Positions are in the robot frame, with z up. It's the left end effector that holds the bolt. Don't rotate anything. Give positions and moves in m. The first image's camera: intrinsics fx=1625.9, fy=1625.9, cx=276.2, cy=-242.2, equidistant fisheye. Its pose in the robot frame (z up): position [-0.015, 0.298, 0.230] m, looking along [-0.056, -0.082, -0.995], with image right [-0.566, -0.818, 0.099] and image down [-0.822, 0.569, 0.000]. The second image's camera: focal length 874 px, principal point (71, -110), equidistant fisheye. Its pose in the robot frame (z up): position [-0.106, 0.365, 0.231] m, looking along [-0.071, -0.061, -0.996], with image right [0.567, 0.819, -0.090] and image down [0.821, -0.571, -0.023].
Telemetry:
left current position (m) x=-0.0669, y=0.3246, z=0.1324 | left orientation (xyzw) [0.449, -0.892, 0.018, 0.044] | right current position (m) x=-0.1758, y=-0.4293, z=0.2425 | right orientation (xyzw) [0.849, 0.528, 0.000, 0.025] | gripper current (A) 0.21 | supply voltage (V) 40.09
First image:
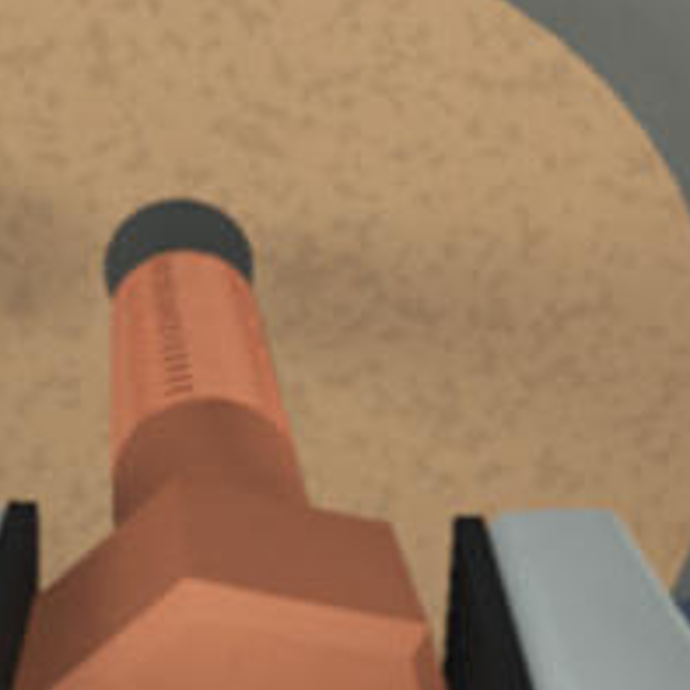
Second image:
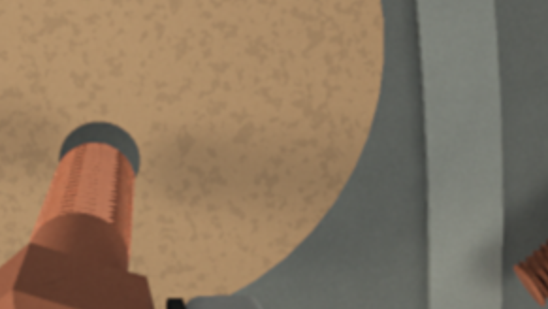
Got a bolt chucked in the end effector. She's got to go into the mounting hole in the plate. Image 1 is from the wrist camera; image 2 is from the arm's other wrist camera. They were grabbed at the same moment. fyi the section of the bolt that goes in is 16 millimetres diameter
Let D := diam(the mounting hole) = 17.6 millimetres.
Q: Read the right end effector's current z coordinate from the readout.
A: 0.2425 m

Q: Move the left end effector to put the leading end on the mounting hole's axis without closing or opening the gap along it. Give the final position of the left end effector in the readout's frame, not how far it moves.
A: x=-0.0665, y=0.3243, z=0.1324
